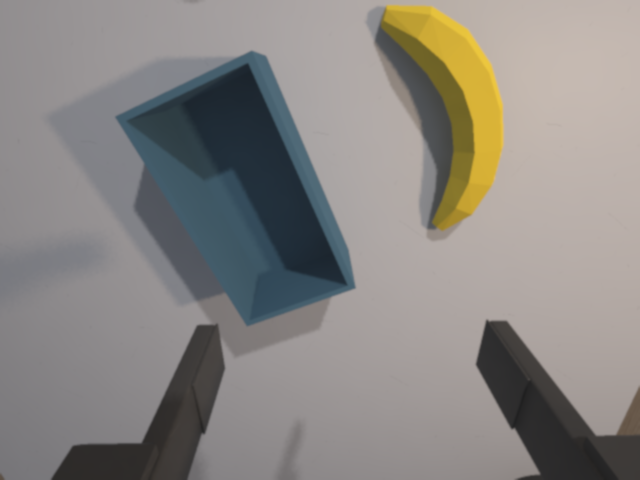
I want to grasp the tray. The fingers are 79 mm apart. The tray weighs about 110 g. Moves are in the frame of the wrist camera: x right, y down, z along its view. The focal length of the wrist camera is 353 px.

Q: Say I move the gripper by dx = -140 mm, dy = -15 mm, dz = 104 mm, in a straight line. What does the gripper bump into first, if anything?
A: Nothing
